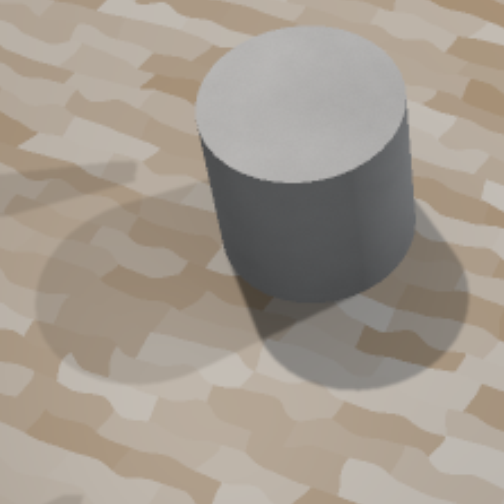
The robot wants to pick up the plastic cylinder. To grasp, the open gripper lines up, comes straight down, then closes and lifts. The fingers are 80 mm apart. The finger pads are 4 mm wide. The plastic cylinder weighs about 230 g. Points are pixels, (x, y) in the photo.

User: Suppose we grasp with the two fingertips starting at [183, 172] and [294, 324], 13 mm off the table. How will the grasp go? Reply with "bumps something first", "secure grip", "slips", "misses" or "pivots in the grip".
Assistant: slips
